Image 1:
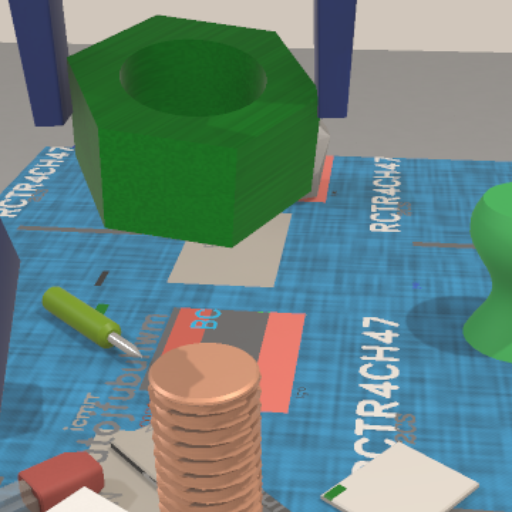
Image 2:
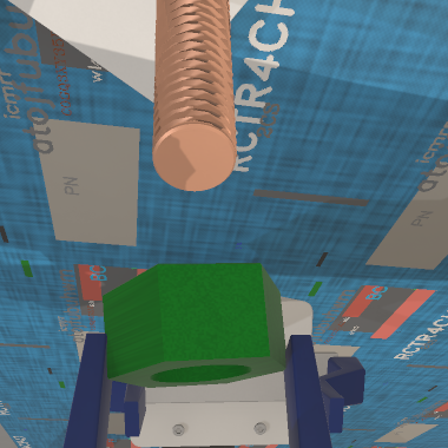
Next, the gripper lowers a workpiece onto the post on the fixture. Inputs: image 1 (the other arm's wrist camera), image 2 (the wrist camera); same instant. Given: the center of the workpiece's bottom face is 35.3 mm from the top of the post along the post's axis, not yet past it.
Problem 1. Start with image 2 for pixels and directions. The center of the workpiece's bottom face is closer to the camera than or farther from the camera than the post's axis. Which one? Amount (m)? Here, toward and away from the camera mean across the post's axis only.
Closer, 0.0001 m
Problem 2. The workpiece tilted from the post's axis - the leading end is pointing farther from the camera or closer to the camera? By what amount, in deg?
Closer, 15 degrees
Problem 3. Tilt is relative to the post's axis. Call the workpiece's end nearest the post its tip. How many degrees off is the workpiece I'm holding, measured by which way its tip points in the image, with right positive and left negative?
-4°
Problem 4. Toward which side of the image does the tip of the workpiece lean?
Left
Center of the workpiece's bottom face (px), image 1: (192, 174)
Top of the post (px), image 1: (204, 369)
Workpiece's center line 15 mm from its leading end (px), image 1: (193, 88)
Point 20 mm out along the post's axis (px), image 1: (198, 264)
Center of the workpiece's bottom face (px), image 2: (194, 292)
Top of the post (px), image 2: (194, 161)
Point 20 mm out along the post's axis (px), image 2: (195, 232)
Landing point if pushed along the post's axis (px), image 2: (193, 161)
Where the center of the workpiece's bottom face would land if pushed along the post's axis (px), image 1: (202, 368)
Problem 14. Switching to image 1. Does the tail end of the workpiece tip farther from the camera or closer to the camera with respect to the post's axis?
Closer
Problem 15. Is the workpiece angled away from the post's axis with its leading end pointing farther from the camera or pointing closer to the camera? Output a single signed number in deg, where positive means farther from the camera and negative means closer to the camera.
16
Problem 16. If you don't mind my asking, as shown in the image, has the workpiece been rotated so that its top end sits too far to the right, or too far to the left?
Its top end sits 3° too far to the right.
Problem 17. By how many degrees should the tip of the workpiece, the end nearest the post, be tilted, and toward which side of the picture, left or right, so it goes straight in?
3° to the right
